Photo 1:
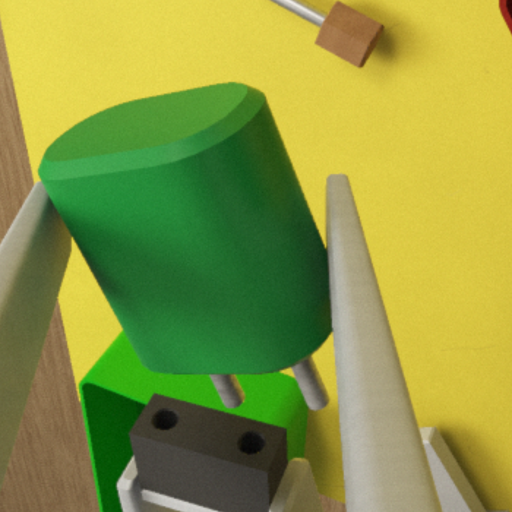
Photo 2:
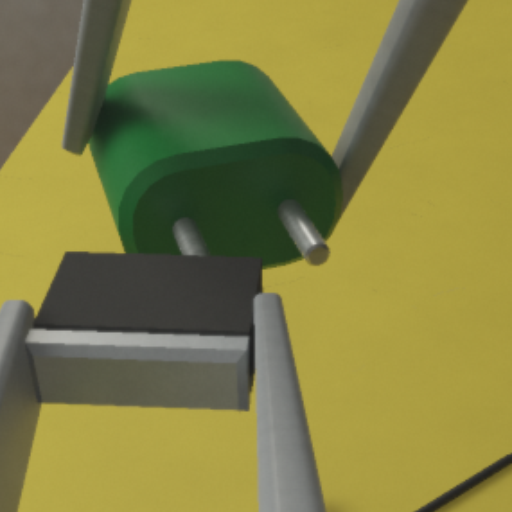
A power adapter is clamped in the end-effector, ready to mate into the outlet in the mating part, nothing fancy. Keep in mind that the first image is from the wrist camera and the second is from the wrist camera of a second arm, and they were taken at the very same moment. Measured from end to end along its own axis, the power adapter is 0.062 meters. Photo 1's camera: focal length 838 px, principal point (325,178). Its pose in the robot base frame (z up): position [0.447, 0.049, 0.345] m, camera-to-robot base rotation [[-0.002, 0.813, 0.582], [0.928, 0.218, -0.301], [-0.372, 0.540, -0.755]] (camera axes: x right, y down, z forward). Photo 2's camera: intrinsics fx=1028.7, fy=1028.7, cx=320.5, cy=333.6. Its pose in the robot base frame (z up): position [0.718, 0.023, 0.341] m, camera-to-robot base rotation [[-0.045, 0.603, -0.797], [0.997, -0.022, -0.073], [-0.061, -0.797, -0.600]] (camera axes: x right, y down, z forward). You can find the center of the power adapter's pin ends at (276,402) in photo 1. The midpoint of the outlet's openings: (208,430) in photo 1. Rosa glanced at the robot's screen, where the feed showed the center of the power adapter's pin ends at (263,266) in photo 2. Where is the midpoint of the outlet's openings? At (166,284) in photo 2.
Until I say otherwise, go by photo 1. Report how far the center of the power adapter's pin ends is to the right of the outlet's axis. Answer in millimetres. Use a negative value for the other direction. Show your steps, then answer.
Tip at (276,402), outlet at (208,430)
Gap along the axis ≈ 10.3 mm
Pushed straight in, it lands at (278,436)
Its miss has a component of 69.6 px right
Scale that way ≈ 5.0 px/mm
Offset = 69.6 / 5.0 = 13.9 mm
Answer: 13.9
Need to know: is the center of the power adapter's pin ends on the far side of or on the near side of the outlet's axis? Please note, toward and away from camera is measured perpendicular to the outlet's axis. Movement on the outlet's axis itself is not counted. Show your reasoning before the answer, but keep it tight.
Photo 1: tip at (276,402), outlet at (208,430)
Photo 2: tip at (263,266), outlet at (166,284)
Let g be the gap along the axis, d the offset away from photo 1's camera, and s the offset to the right in photo 1
s ≈ 13.9 mm
In photo 1 it looks 2.9 mm out along the axis: 0.62 g + 0.78 d - 0.05 s = 2.9
In photo 2 it looks 7.2 mm out along the axis: 0.59 g - 0.8 d - 0.12 s = 7.2
Solving: g = 10.2 mm, d = -3.5 mm
Answer: near side
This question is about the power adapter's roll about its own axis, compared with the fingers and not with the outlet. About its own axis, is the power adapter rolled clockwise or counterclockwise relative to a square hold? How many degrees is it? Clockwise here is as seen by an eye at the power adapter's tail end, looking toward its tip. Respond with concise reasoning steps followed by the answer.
Across its tip, its midline runs from (227,402) to (329,403)
Square in the fingers, that would run from (220,419) to (333,385)
So it's rolled about 24° clockwise
Answer: clockwise, 24°
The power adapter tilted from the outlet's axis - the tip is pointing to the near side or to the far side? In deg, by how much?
near side, 12°
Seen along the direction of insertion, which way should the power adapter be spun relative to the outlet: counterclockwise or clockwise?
It should be spun counterclockwise.
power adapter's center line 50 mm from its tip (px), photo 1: (174,185)
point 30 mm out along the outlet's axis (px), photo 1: (194,325)
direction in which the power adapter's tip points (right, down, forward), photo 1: [0.32, 0.85, 0.42]
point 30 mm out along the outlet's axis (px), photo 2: (194,189)
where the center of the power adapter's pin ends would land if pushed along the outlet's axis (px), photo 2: (257,303)
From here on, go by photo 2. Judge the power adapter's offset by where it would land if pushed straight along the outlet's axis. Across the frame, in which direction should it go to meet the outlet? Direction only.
left
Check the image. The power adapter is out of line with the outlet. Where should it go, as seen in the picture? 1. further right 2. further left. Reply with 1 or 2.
2
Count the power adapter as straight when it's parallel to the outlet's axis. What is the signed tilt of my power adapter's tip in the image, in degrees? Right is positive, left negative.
20°
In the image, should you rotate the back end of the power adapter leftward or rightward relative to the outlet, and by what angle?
Rightward, 20°
